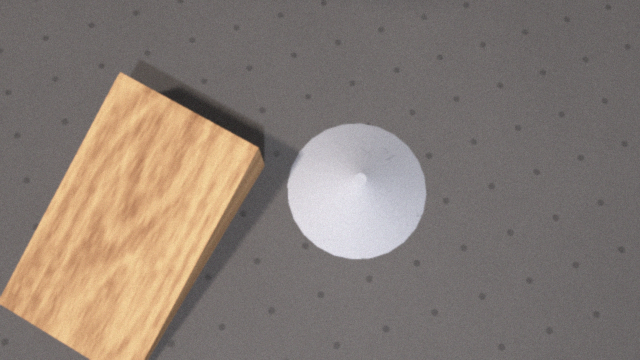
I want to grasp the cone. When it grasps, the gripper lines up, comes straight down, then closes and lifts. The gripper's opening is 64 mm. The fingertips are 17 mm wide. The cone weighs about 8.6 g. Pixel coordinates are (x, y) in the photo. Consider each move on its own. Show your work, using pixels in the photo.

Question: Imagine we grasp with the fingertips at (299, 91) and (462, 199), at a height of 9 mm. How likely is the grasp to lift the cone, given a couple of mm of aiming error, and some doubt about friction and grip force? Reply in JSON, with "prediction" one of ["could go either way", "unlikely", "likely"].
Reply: Way in: clear.
The fingers overlap it by 3 mm from their tips.
They meet a corner or a slope.
That's too steep for friction to hold.
Answer: {"prediction": "unlikely"}

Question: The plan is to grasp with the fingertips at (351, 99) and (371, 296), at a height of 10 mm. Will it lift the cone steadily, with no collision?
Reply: Way in: clear.
The fingers overlap it by 5 mm from their tips.
They meet a corner or a slope.
That's too steep for friction to hold.
Answer: No.
